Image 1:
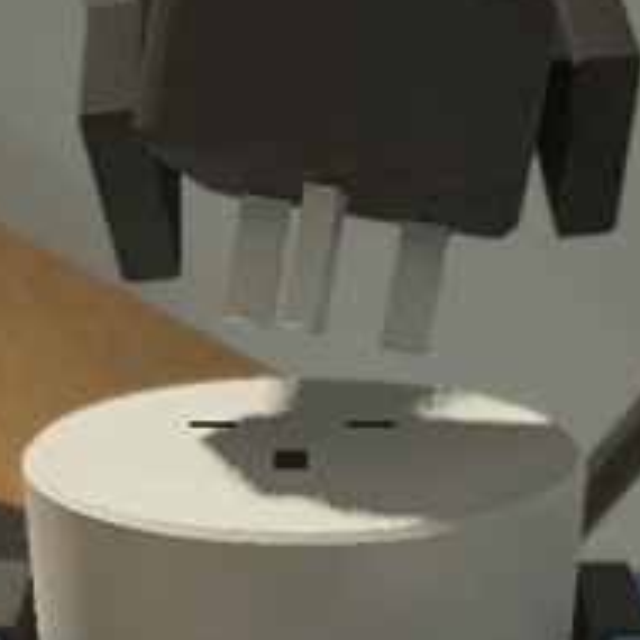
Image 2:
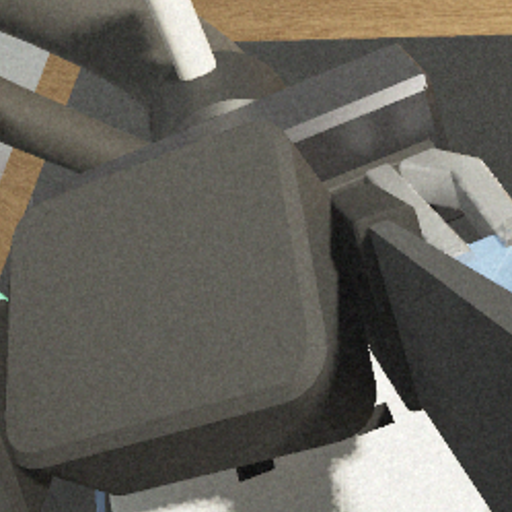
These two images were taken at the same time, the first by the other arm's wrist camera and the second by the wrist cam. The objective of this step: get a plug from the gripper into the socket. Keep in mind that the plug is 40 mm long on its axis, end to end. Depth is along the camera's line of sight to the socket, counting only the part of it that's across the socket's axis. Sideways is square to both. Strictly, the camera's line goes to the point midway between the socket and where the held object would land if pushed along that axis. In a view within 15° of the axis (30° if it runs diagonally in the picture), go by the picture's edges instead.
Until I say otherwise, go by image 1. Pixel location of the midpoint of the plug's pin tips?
(313, 334)
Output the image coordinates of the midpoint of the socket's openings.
(291, 443)
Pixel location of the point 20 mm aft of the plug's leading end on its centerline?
(341, 175)
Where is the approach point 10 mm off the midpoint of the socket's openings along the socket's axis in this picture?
(291, 368)
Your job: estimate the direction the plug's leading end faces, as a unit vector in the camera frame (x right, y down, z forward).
[-0.18, 0.97, 0.17]
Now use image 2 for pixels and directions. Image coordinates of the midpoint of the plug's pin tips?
(264, 370)
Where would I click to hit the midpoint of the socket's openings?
(298, 396)
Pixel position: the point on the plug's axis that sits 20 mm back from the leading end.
(211, 332)
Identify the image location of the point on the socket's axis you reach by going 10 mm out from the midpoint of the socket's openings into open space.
(283, 367)
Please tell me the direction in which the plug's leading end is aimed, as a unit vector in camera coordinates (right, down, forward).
[0.42, 0.46, 0.78]
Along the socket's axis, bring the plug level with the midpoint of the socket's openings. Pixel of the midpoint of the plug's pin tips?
(287, 412)
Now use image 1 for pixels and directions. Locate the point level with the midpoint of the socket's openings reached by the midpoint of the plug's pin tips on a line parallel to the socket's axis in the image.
(312, 438)
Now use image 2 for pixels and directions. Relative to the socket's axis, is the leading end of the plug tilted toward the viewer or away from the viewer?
Away
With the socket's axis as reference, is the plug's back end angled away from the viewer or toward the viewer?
Toward
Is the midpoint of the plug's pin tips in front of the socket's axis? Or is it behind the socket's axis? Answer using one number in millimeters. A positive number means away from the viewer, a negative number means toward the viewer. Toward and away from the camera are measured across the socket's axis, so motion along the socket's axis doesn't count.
-1.7
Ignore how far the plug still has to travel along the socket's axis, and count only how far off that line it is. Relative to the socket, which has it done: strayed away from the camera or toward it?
toward
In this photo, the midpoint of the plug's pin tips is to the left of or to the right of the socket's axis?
Left
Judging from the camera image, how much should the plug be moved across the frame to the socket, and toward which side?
3.1 mm toward the right
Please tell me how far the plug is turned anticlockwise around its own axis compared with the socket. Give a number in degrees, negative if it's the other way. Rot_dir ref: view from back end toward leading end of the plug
-11
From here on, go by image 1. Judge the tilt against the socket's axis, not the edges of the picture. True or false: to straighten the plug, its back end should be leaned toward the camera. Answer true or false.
true
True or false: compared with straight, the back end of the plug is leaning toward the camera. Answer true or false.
false
